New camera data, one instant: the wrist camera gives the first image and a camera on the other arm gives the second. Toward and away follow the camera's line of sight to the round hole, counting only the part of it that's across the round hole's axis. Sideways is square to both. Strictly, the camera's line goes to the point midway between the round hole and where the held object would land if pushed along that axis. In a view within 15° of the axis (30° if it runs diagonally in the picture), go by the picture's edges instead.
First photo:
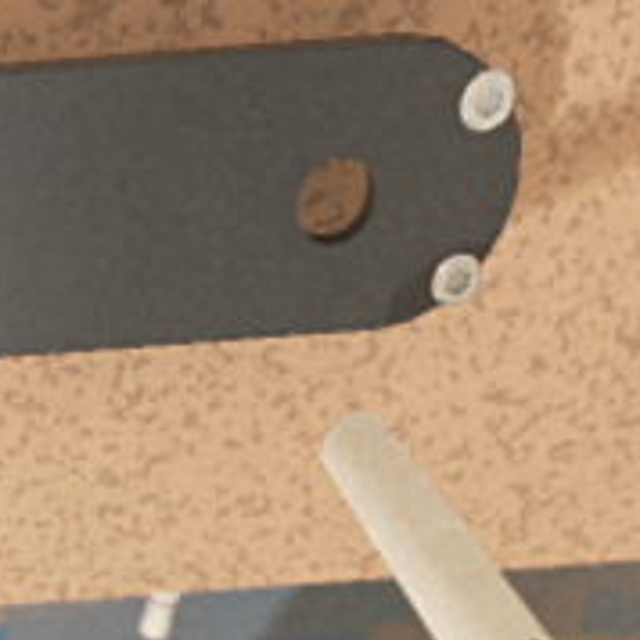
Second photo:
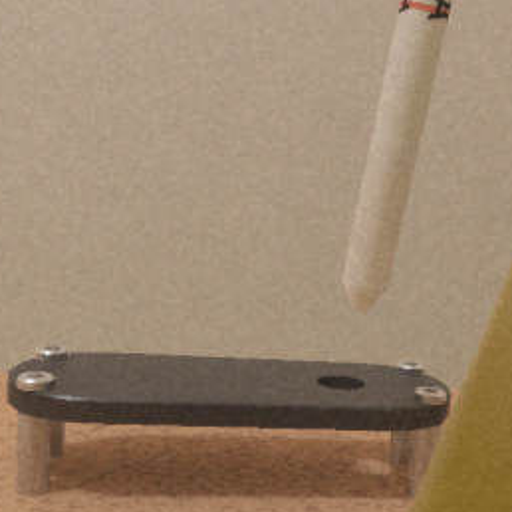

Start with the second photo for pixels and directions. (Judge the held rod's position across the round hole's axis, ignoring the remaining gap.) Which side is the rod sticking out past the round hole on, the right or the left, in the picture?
right

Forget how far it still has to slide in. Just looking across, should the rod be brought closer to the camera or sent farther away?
farther away

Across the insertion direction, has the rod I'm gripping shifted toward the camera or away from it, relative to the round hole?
It has shifted toward the camera.

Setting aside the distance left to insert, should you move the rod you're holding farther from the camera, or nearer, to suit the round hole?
Farther

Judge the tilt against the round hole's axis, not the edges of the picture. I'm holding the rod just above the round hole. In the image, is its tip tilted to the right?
No

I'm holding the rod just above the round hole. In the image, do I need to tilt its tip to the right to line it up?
Yes
